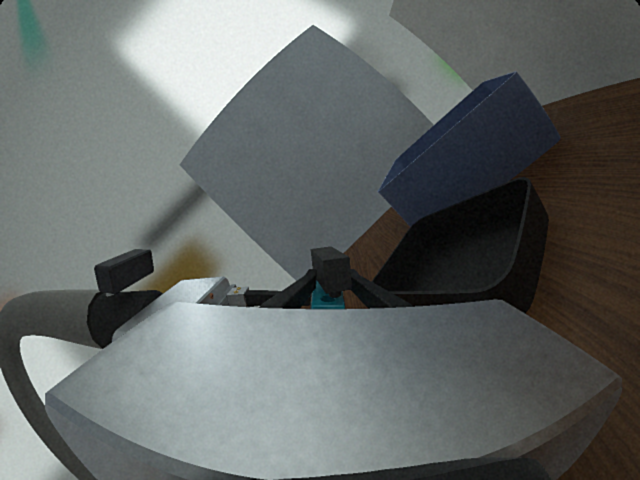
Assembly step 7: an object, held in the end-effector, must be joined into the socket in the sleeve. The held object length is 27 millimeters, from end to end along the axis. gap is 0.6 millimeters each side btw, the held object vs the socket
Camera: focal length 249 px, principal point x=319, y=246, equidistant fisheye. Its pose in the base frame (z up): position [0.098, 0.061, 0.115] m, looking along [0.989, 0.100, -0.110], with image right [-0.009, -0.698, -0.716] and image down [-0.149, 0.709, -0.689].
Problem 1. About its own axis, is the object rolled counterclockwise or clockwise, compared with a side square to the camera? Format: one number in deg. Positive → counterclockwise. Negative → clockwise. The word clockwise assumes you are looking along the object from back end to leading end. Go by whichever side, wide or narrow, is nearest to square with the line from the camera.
+12
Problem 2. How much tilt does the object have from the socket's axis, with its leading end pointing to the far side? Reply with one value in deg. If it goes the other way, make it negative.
-4
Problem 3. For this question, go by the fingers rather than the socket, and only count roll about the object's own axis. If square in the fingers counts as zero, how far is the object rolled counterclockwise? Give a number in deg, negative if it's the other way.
+12
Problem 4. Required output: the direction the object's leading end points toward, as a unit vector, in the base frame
[0.02, 0.65, -0.76]
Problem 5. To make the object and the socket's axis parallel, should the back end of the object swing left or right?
right
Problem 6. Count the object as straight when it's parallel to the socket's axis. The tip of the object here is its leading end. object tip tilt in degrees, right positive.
5
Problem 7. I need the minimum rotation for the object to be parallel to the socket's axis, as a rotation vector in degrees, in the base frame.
[5, -3, -3]
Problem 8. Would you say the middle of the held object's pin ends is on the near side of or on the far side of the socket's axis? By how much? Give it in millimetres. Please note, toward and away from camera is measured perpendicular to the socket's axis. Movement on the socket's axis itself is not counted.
near side, 1.2 mm
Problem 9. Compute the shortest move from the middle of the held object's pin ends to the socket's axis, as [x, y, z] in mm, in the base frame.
[1.3, 1.5, 1.7]
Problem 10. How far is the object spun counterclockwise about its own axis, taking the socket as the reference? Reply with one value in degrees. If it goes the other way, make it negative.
+13
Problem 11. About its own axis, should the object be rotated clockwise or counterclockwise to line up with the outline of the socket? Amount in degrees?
clockwise, 13°
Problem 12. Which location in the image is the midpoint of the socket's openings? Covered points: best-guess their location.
x=327, y=291
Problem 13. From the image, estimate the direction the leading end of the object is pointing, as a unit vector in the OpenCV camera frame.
[0.09, 0.98, 0.16]
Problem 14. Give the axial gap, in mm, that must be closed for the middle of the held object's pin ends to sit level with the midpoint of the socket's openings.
1.5 mm
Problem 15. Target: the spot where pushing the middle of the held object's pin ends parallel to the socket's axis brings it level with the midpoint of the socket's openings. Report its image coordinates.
x=331, y=292
